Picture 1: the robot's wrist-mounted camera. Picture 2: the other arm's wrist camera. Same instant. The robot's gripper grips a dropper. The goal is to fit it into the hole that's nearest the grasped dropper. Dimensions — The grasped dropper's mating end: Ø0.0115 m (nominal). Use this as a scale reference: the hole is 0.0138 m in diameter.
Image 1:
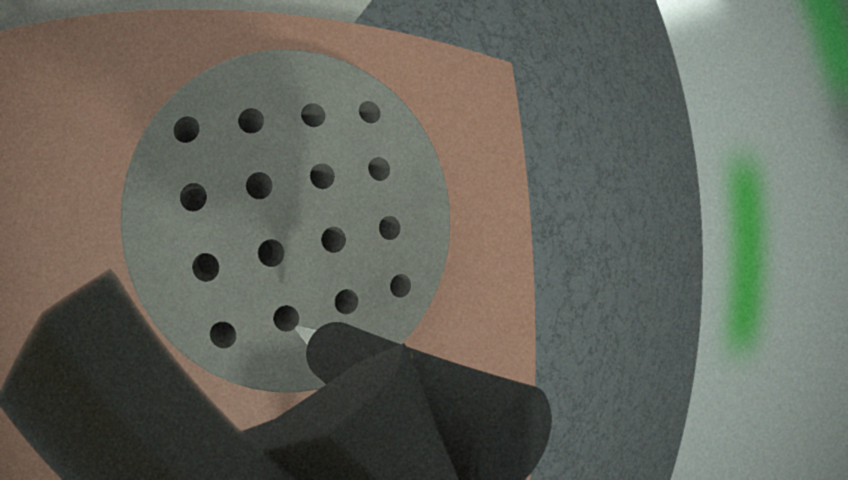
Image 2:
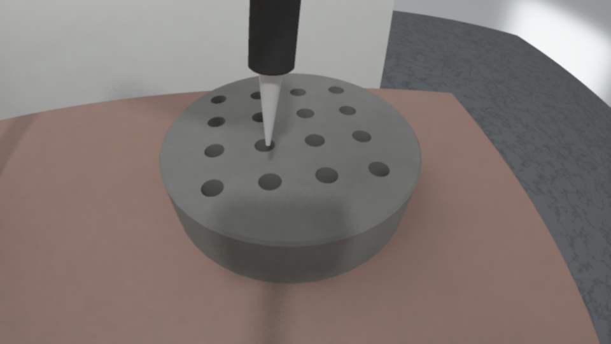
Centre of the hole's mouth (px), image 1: (286, 318)
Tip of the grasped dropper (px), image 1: (297, 328)
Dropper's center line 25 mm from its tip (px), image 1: (316, 340)
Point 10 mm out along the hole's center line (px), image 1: (290, 322)
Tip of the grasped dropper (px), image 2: (268, 144)
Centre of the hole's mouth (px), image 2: (269, 181)
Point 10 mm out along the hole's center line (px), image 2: (269, 168)
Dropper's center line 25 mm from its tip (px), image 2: (269, 102)
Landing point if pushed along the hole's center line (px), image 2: (270, 180)
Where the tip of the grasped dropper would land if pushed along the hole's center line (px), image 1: (286, 316)
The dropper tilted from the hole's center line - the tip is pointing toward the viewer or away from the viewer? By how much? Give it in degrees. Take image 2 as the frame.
Toward, 1°
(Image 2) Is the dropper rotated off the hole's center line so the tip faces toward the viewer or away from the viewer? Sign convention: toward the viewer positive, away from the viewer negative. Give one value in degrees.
+1
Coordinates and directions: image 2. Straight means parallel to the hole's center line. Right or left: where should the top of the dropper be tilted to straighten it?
left
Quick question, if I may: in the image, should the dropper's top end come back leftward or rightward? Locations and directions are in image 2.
It should come back 4° leftward.
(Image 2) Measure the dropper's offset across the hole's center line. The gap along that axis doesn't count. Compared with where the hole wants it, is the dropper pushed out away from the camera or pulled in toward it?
Pushed out
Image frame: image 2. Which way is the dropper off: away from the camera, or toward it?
away
